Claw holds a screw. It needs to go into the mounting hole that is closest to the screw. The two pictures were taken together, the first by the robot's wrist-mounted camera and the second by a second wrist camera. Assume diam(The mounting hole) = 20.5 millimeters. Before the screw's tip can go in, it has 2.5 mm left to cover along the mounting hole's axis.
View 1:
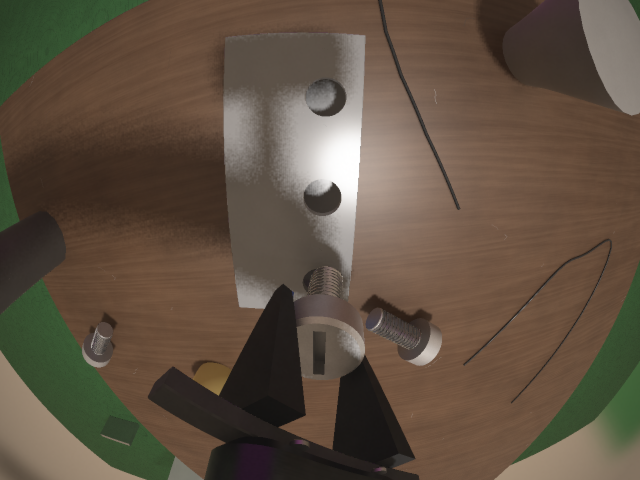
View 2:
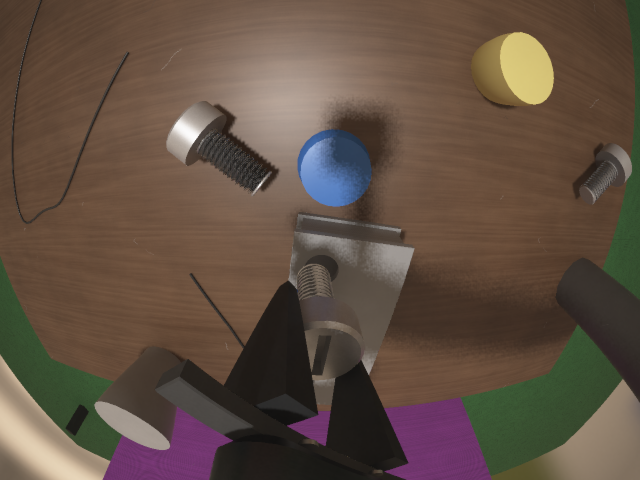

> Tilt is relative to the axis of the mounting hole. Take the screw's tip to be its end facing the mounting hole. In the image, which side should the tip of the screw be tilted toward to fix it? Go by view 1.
Left
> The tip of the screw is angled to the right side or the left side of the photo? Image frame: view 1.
It is angled to the right side.
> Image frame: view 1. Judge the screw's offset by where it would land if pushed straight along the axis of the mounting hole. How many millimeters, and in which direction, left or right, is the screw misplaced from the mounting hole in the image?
4.4 mm, right
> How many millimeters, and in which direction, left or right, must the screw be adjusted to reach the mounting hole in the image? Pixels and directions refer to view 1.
4.4 mm, left
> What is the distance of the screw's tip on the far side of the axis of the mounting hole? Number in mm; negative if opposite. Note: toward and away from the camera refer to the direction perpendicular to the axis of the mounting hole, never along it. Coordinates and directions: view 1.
-3.6
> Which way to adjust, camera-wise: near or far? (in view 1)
Far.
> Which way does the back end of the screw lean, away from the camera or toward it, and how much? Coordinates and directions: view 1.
Toward the camera, 2 degrees.
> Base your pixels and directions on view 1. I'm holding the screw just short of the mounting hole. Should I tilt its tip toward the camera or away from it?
Toward the camera.
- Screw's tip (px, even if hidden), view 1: (326, 280)
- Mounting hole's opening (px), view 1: (319, 283)
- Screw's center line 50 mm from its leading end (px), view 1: (321, 336)
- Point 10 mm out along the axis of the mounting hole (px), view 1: (319, 292)
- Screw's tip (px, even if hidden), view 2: (313, 276)
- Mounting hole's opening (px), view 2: (321, 270)
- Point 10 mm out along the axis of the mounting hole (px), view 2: (321, 279)
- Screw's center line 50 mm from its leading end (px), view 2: (318, 337)
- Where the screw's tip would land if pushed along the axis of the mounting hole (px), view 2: (313, 274)
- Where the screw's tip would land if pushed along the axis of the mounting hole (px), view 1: (326, 277)
